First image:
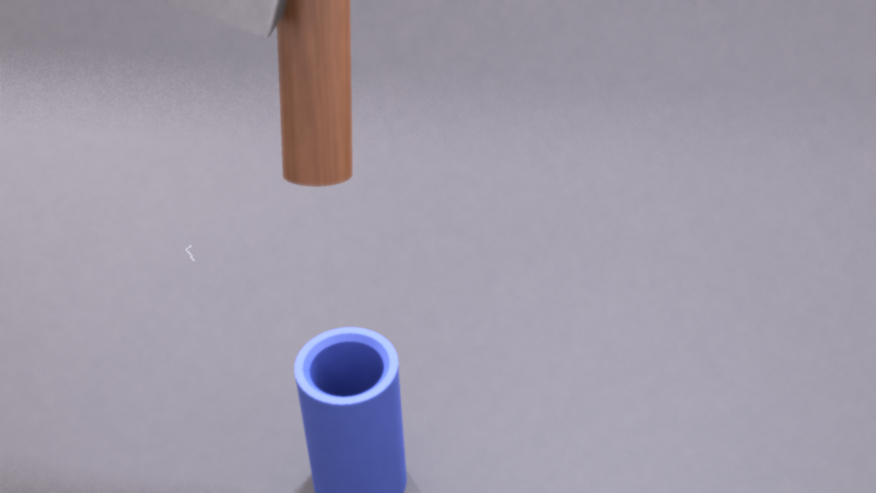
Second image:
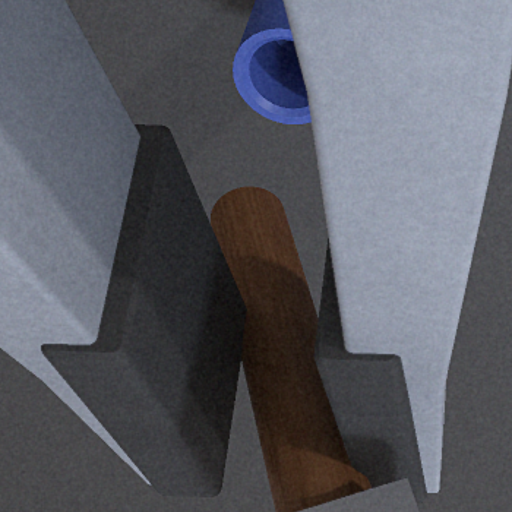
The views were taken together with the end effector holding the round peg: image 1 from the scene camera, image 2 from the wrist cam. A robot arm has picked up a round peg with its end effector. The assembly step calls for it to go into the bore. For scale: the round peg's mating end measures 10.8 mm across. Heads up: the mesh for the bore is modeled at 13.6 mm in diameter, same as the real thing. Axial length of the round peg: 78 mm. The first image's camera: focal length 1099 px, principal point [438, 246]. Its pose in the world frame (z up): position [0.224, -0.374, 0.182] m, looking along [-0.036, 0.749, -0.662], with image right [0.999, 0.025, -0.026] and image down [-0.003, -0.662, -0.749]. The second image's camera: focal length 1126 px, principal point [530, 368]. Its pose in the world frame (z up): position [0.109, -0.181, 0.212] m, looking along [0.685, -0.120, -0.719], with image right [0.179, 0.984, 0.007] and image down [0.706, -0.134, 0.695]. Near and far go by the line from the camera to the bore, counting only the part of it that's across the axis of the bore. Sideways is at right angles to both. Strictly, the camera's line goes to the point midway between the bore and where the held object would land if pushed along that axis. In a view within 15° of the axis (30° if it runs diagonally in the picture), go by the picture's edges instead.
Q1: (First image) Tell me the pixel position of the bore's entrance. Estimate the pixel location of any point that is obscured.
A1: [346, 364]
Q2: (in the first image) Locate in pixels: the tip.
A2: [317, 174]
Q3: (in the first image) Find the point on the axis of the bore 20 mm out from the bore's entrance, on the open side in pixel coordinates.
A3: [336, 284]
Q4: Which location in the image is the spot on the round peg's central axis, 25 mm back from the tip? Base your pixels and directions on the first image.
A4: [313, 13]
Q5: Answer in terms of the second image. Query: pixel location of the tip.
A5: [248, 218]
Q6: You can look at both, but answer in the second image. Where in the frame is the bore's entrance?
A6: [287, 78]
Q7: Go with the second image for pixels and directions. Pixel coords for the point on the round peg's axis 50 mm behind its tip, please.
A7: [311, 453]
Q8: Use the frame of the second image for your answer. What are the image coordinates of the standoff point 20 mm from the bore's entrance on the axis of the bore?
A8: [268, 140]
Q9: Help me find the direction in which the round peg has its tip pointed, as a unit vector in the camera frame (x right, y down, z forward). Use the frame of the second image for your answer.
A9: [-0.32, -0.64, 0.70]
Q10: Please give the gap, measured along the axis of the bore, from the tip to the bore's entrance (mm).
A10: 42.6 mm
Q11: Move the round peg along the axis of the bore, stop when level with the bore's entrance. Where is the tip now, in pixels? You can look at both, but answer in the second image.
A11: [290, 71]
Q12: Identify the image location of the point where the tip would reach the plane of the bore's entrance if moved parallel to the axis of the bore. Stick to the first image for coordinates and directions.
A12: [340, 360]
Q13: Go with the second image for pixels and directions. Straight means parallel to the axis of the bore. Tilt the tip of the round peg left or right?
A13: Right
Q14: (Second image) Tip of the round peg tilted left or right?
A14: Left
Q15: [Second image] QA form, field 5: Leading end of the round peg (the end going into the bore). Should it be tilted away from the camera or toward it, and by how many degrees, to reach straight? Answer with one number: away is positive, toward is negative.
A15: -8°
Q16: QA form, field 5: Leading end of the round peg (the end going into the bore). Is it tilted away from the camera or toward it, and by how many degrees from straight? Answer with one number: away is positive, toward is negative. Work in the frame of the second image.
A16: 8°
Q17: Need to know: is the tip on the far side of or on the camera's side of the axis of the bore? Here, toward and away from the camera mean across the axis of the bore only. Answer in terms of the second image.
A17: camera's side
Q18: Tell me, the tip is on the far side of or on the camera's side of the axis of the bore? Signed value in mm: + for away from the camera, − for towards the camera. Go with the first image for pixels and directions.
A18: 1.1
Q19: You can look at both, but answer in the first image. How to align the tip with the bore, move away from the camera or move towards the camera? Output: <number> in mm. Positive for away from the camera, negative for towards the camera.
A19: -1.1
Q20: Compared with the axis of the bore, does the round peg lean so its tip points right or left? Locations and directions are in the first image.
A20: left
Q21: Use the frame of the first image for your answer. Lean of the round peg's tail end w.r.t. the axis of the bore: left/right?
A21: right
